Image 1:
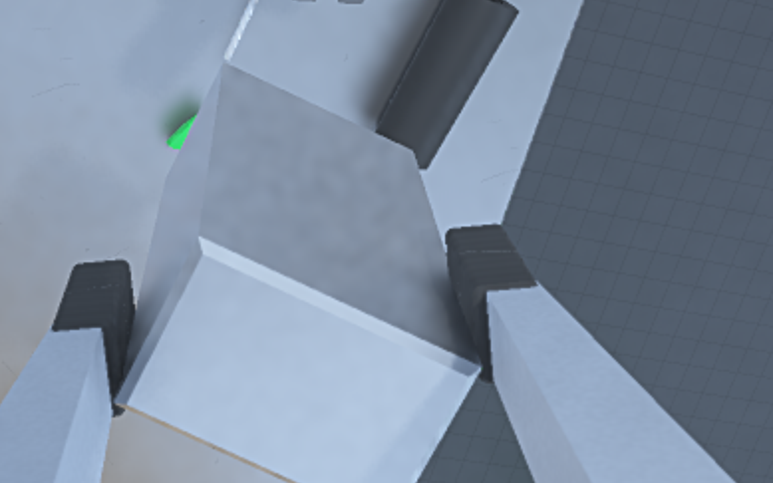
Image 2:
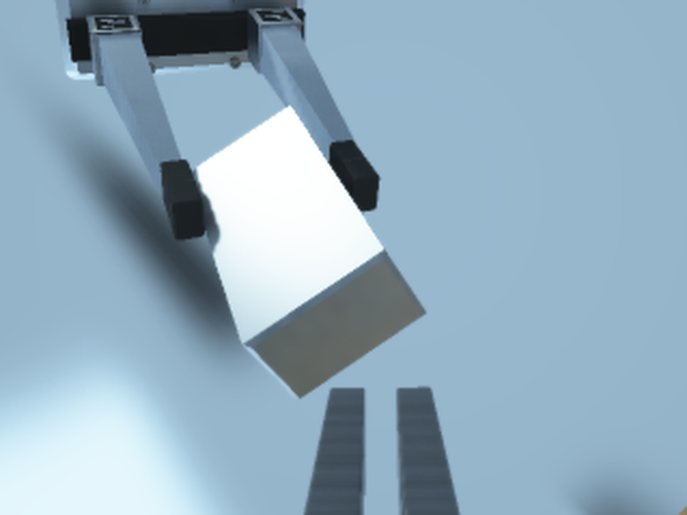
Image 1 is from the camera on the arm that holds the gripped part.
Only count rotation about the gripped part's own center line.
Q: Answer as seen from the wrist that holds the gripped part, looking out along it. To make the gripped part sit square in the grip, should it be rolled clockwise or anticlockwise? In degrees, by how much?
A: 31.5° anticlockwise
